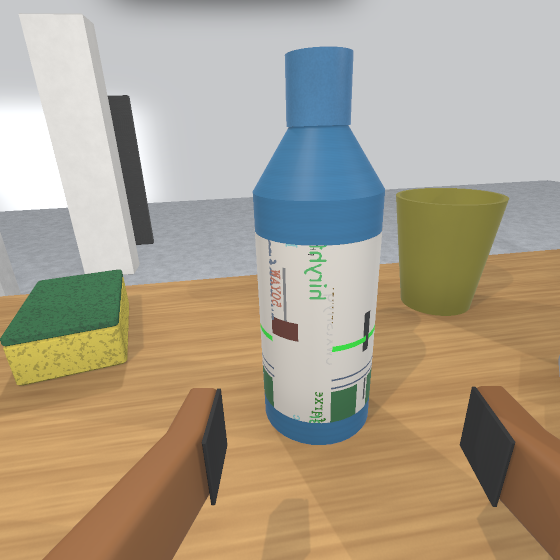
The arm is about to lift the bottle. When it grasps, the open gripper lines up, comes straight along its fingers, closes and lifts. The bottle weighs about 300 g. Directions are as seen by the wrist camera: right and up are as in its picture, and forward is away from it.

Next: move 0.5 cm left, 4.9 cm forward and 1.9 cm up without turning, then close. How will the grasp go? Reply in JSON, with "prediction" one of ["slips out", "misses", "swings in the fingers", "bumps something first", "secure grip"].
{"prediction": "misses"}

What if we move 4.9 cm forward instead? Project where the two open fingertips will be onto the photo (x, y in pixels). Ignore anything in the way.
(242, 374) and (405, 372)

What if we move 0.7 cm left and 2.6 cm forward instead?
(216, 390) and (409, 389)

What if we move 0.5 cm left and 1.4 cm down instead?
(209, 466) and (450, 466)

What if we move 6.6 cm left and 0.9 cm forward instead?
(25, 406) and (241, 405)

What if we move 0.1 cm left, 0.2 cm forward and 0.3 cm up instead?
(222, 405) and (458, 404)

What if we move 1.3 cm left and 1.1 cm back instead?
(169, 432) and (434, 431)

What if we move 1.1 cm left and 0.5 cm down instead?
(188, 433) and (427, 433)

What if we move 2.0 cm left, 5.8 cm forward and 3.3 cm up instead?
(200, 297) and (354, 294)
